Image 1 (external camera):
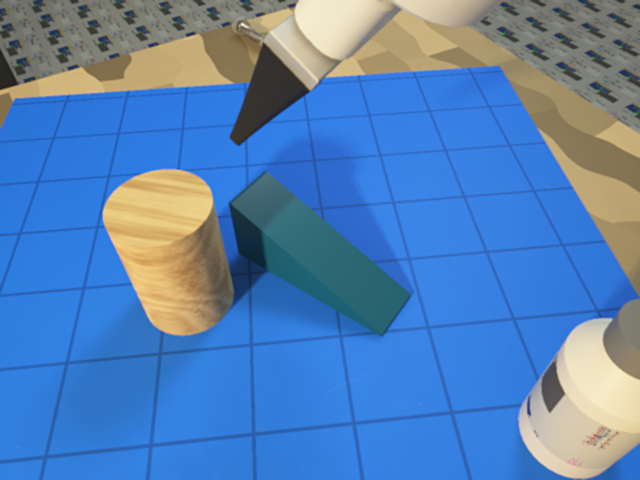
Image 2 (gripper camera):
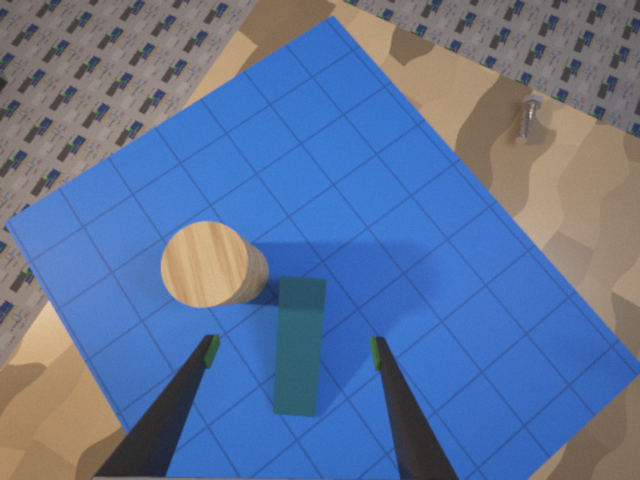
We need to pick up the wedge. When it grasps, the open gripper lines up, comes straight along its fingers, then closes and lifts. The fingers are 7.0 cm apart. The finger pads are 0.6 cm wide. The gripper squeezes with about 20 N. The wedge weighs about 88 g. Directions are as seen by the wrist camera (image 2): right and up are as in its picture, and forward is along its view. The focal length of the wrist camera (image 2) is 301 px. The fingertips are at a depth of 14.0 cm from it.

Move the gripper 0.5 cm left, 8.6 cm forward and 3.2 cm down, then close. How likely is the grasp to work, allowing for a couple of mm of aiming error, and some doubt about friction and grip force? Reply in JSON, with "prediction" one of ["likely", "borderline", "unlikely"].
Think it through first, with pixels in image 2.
Open fingertips: [250, 343] and [344, 345]
Their height above the table: 3.4 cm
Way in: clear.
Between the pads: nothing. They close 0.4 cm short of it.
Answer: {"prediction": "unlikely"}

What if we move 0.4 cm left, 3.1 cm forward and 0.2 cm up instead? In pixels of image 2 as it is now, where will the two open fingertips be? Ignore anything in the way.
[231, 316] and [354, 318]

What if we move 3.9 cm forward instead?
[241, 316] and [359, 318]

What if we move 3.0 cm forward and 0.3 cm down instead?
[237, 327] and [361, 328]

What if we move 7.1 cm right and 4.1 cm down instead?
[372, 427] and [522, 429]
